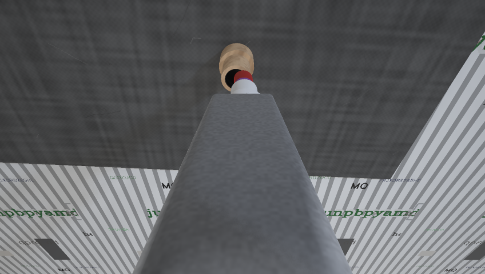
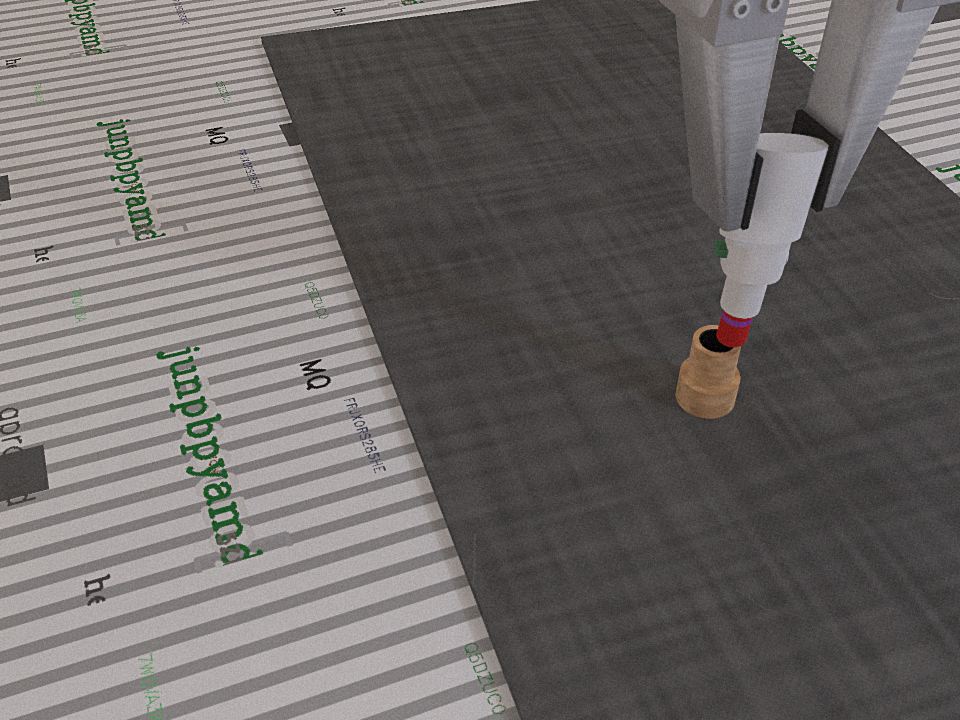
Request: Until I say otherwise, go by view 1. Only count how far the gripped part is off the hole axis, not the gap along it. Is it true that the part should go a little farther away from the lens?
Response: Yes
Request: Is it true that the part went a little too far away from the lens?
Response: No
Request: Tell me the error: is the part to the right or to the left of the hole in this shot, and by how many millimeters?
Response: To the right, 3.4 millimeters
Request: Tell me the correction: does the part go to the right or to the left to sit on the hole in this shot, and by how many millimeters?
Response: To the left, 3.4 millimeters
